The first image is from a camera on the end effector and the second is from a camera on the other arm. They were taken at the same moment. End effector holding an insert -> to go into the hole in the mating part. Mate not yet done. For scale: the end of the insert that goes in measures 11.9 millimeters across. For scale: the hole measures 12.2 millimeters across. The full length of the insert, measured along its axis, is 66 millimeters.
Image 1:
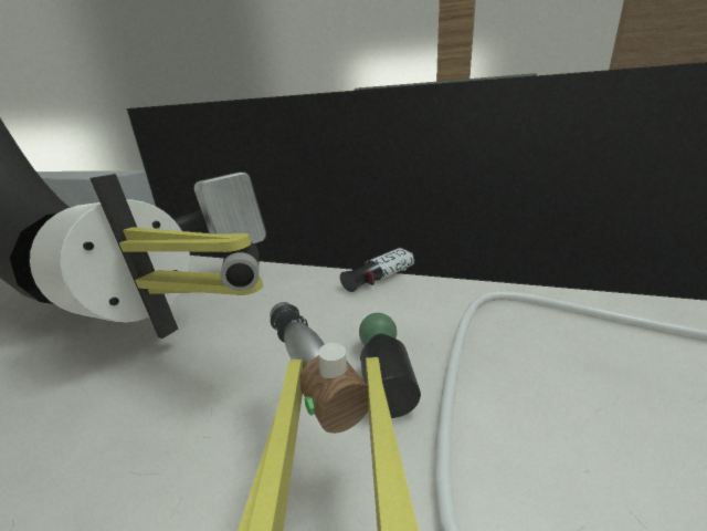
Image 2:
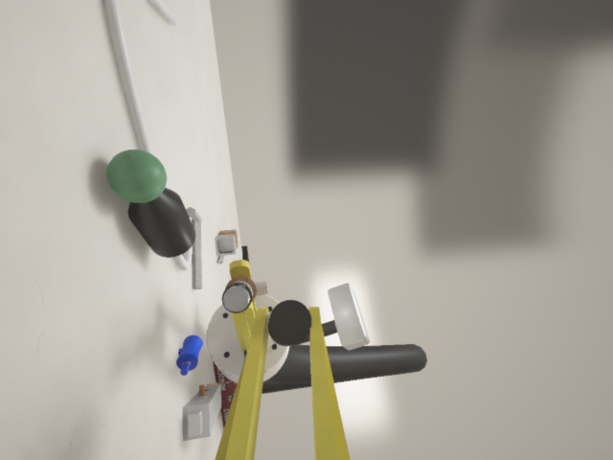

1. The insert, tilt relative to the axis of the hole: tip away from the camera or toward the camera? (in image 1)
Away
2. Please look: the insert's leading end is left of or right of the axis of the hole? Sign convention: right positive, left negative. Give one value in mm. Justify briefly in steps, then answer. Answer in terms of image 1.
Tip at (281, 312), hole at (240, 275)
Gap along the axis ≈ 1.7 mm
Pushed straight in, it lands at (281, 310)
Its miss has a component of 40.7 px right
Scale that way ≈ 2.22 px/mm
Offset = 40.7 / 2.22 = 18.3 mm
=> 18.3
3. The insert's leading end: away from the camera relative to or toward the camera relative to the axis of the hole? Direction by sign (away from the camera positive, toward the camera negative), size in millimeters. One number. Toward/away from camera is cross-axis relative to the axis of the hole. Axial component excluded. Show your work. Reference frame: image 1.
Tip at (281, 312), hole at (240, 275)
Gap along the axis ≈ 1.7 mm
Pushed straight in, it lands at (281, 310)
Its miss has a component of 36.5 px away from the camera
Scale that way ≈ 1.88 px/mm
Offset = 36.5 / 1.88 = 19.4 mm
=> 19.4
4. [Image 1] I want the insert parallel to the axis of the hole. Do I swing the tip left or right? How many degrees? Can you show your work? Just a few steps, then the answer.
Tip at (281, 312)
50 mm back along its center line: (325, 377)
If it were straight, that would be at (289, 387)
The difference has a component of 37.1 px right
At about 2.79 px/mm, that's 37.1 / 2.79 = 13.3 mm
Its rear end leans asin(13.3 / 50) = 15° that way, so its tip points left
=> Right, 15°
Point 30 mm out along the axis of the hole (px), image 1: (236, 310)
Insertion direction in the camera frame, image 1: [-0.24, -0.41, 0.88]
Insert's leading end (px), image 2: (236, 299)
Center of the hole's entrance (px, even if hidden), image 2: (286, 327)
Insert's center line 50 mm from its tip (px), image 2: (240, 291)
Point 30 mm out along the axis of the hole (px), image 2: (282, 332)
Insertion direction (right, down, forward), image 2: [0.13, -0.39, -0.91]
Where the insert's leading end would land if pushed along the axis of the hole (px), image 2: (236, 298)
